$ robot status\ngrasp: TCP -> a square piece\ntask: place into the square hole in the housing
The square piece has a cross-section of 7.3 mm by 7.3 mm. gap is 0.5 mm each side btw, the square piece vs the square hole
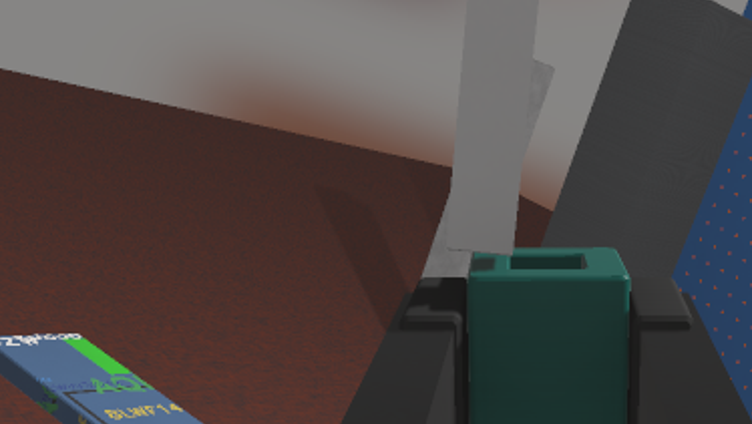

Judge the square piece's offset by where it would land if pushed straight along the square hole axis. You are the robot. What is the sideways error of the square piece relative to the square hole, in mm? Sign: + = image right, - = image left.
-7 mm

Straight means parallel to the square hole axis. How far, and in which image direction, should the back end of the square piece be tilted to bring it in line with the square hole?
6° to the left

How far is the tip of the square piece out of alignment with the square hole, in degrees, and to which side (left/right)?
6 degrees, left

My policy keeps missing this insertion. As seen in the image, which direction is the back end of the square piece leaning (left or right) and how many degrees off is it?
Right, 6 degrees
